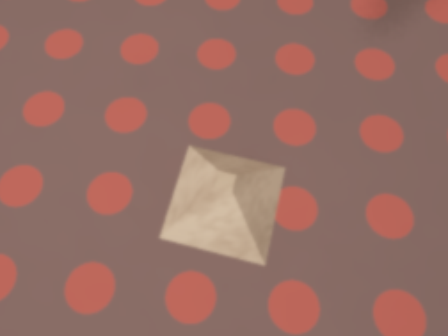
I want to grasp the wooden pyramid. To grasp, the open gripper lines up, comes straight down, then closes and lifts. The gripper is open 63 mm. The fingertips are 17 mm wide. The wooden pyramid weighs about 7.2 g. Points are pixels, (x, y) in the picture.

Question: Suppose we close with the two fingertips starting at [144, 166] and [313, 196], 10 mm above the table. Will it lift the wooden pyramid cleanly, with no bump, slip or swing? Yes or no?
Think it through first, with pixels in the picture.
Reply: Way in: clear.
The fingers overlap it by 10 mm from their tips.
They meet a corner or a slope.
That's too steep for friction to hold.
Answer: No
